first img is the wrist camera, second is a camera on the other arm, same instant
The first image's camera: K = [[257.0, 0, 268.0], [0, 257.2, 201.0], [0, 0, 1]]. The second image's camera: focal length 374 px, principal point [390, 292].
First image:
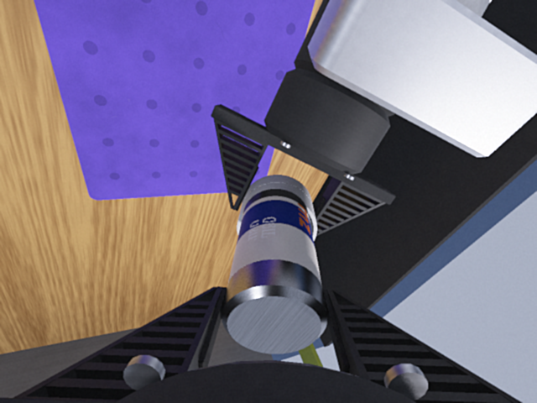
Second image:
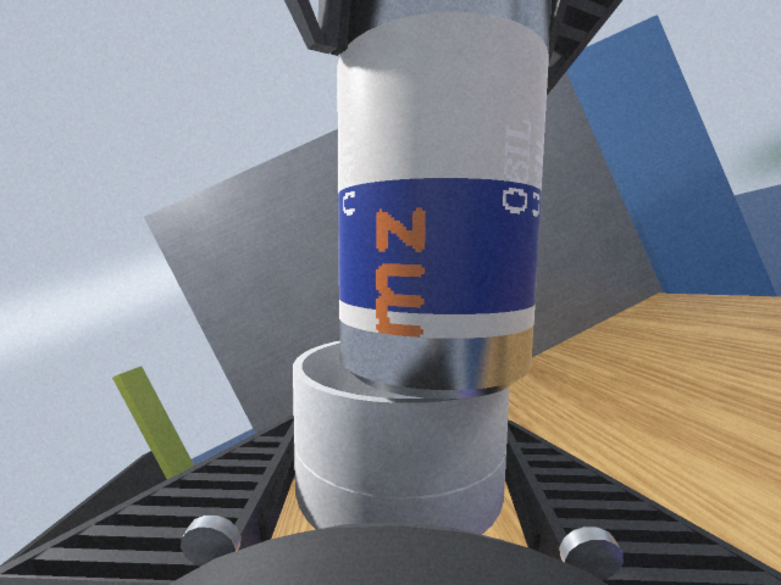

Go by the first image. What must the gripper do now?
Move the held can 11 mm away from the camera. Then guide it straight in.
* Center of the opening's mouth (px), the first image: [276, 230]
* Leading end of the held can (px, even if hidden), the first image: [275, 215]
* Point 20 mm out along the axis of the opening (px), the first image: [276, 257]
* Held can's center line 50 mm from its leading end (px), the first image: [274, 301]
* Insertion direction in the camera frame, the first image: [0.03, -0.51, 0.86]
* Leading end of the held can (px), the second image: [432, 366]
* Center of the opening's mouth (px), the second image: [400, 360]
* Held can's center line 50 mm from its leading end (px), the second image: [439, 56]
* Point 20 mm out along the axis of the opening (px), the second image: [401, 258]
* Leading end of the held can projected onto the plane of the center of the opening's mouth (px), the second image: [432, 376]
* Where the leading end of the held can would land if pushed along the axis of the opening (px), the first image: [275, 213]
